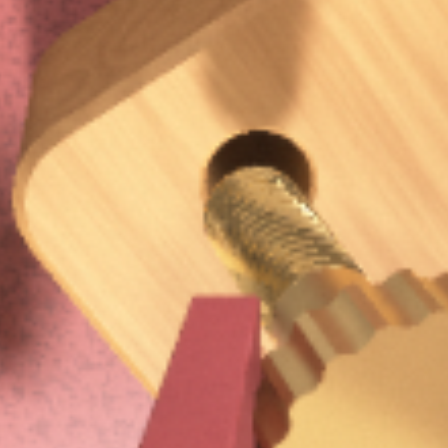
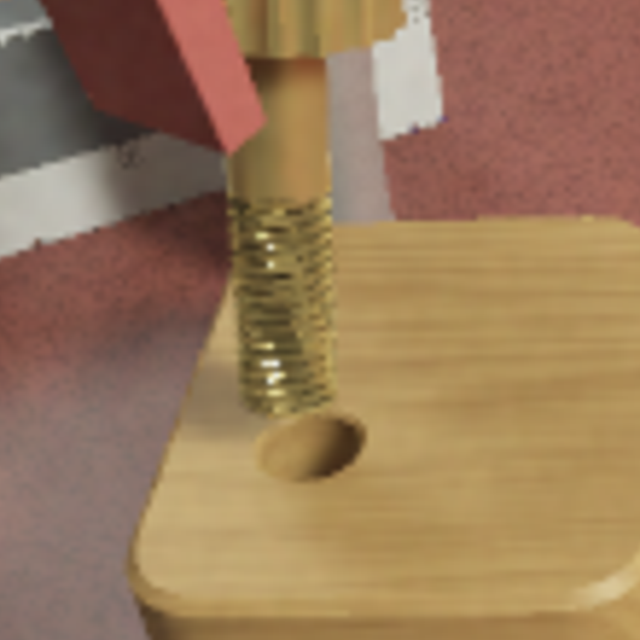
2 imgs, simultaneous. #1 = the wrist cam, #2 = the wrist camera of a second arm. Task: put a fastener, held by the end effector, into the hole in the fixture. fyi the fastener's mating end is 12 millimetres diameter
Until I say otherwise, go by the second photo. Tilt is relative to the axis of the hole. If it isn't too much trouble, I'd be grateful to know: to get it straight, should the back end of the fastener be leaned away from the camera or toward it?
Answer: Toward
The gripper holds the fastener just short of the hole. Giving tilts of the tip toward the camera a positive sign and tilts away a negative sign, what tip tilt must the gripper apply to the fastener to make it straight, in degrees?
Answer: -9°
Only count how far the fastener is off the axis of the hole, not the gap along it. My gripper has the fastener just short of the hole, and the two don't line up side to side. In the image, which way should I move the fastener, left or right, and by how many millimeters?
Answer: Right, 1.1 mm
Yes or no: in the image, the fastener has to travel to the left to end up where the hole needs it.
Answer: No
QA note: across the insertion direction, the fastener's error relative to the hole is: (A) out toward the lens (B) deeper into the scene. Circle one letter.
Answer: A
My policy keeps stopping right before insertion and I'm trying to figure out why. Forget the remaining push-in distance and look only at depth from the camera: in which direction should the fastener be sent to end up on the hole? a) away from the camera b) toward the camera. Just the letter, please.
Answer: a
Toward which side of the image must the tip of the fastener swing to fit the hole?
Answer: Right
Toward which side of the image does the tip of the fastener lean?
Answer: Left
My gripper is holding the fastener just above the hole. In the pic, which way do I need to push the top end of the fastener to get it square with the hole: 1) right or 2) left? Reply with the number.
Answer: 2
